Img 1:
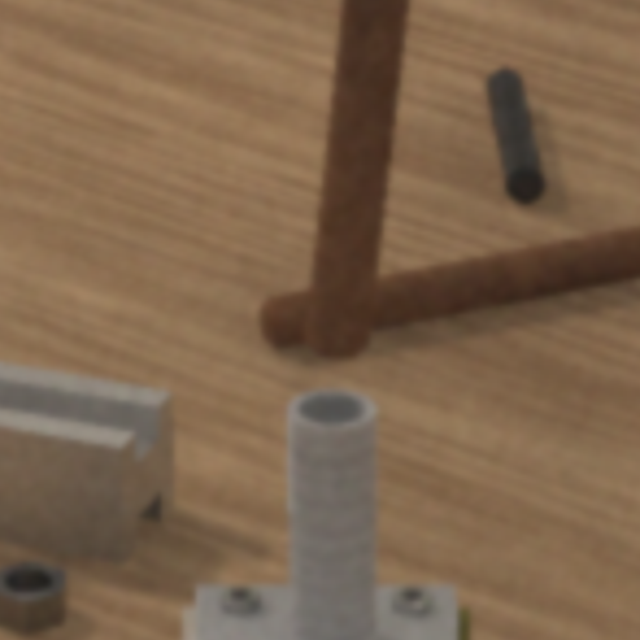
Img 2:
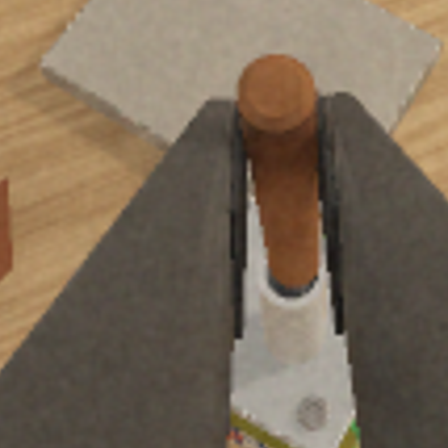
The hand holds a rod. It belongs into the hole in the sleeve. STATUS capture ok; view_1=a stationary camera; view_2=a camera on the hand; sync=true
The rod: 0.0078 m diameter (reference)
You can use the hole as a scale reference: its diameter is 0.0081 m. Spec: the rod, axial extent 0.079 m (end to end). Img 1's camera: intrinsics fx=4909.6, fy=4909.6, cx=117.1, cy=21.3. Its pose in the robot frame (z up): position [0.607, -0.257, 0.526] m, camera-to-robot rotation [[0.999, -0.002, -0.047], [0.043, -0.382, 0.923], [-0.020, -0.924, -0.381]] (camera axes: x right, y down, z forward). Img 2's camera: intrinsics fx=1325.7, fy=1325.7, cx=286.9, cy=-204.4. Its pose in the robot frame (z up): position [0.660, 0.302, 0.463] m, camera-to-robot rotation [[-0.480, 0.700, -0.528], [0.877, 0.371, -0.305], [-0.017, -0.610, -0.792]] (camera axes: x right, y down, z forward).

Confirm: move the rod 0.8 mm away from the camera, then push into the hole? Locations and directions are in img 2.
No. Tilt the rod's back end 7° away from the camera, pivoting on its bottom. Then make that move, and push it straight in.
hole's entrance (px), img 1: [332, 409]
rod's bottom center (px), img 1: [335, 350]
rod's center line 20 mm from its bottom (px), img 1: [353, 195]
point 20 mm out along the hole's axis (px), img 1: [331, 257]
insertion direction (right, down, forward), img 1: [0.02, 0.92, 0.38]
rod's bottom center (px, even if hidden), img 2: [294, 261]
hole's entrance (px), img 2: [291, 272]
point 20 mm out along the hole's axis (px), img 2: [289, 225]
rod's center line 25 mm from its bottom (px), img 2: [289, 221]
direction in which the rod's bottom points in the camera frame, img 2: [0.03, 0.51, 0.86]
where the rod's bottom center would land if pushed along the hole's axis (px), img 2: [294, 277]
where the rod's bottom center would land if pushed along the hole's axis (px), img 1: [336, 405]
